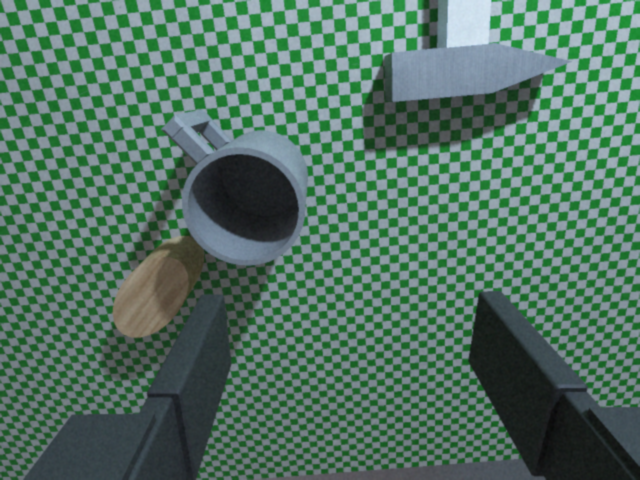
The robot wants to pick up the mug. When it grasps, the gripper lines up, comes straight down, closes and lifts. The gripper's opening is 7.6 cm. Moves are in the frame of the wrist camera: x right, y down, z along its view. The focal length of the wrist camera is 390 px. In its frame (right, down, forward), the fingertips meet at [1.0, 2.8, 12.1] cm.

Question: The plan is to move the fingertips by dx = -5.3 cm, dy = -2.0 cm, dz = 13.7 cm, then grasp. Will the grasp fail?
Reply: Yes.

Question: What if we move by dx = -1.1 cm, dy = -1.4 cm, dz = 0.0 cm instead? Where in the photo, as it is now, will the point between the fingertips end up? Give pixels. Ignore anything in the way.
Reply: [315, 285]

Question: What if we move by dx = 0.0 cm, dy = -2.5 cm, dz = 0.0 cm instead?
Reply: [350, 247]

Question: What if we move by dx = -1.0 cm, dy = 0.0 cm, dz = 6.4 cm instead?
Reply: [319, 298]

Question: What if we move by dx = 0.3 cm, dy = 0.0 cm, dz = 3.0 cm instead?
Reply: [351, 311]

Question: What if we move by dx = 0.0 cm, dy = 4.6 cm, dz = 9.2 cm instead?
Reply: [337, 374]

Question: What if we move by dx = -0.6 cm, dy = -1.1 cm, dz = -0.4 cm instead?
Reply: [332, 295]

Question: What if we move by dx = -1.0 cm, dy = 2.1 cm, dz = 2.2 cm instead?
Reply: [319, 373]

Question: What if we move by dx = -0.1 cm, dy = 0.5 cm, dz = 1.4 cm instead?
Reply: [343, 334]
